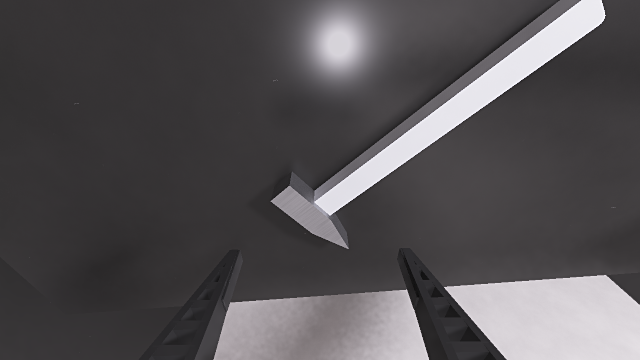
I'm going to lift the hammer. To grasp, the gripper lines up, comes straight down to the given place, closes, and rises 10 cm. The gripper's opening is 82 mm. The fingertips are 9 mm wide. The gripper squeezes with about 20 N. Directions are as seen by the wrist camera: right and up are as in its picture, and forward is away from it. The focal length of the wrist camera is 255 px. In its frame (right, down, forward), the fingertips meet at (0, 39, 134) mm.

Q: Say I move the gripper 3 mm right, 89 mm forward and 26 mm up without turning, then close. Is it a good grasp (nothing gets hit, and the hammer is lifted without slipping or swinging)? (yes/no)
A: no

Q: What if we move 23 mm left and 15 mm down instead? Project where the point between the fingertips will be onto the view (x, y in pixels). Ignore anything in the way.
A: (276, 282)

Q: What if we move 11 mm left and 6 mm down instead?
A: (299, 266)

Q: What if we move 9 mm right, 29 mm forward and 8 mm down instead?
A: (333, 254)

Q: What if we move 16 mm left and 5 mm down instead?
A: (289, 264)
